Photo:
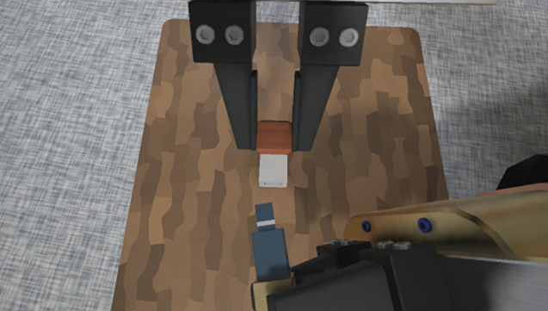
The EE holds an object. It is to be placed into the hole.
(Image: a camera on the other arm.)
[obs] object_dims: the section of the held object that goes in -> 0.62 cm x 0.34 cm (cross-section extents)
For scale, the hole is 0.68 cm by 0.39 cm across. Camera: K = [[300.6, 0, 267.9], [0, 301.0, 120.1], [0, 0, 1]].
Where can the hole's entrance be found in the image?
(273, 184)
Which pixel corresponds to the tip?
(264, 203)
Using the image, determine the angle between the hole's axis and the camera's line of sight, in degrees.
74°
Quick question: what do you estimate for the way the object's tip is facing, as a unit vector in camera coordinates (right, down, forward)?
[-0.14, -0.94, 0.30]
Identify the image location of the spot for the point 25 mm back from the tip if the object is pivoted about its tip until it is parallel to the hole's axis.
(260, 284)
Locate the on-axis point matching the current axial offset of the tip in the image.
(272, 202)
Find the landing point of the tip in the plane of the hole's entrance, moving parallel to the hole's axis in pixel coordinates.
(264, 185)
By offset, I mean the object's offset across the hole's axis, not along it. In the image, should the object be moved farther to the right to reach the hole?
Yes
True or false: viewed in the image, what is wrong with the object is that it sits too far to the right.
False
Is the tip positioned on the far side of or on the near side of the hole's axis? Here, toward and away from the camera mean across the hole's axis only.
far side
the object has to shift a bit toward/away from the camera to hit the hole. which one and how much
toward, 2 mm
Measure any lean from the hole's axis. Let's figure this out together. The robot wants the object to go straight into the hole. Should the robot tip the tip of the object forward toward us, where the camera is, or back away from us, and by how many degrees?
Back away from us, 11 degrees.
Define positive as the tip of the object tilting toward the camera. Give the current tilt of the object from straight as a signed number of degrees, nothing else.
11
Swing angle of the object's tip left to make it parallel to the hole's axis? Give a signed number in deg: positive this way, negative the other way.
-10
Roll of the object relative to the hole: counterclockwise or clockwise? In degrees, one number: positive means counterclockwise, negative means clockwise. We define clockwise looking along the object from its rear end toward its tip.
9
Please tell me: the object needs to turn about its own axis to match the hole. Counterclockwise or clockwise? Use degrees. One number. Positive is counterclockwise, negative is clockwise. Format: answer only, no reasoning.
-9
